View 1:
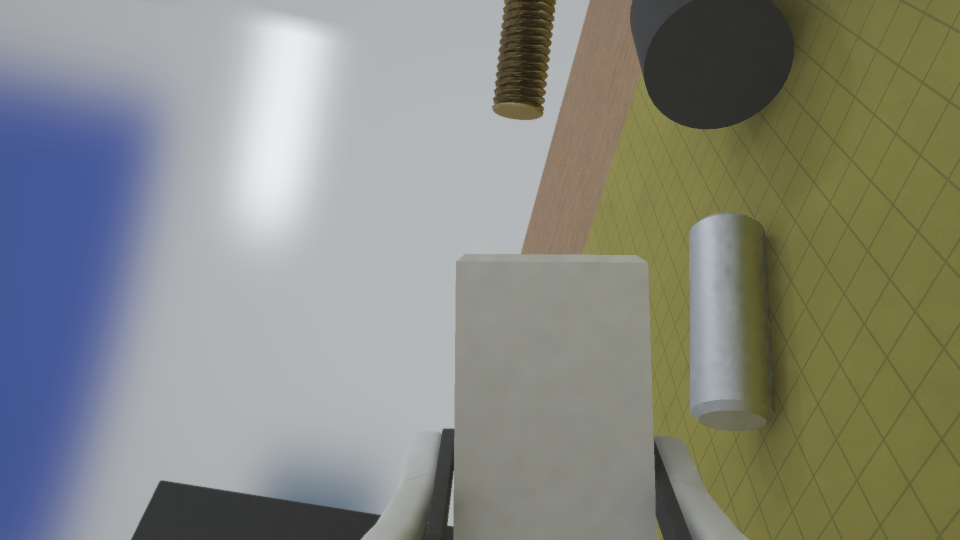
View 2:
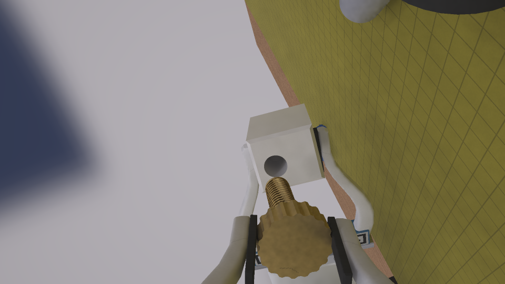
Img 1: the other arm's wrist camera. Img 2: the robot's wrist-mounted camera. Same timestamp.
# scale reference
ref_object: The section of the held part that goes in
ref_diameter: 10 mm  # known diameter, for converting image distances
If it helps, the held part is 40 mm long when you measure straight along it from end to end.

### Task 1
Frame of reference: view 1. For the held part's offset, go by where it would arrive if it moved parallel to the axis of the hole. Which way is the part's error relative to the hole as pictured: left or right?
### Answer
Right

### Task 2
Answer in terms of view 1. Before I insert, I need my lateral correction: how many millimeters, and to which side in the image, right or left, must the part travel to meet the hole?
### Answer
1 mm, left

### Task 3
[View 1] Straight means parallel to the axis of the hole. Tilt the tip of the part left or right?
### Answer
Right

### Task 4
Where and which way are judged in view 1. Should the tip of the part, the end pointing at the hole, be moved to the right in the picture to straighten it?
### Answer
Yes

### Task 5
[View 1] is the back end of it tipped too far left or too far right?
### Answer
right

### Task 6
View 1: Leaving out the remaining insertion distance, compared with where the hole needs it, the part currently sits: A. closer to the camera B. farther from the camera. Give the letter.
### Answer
B

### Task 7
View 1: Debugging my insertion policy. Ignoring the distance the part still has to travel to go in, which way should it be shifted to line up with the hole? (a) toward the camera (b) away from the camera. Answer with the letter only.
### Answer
a

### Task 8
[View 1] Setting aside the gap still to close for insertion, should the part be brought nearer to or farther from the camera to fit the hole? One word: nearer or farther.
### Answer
nearer

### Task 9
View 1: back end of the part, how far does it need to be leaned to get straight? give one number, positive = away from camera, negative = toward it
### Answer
+5°

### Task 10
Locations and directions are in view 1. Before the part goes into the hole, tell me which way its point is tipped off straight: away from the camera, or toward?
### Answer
Away

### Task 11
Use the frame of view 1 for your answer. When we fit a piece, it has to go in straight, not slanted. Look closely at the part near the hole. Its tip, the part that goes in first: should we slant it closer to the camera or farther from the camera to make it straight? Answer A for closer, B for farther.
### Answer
A
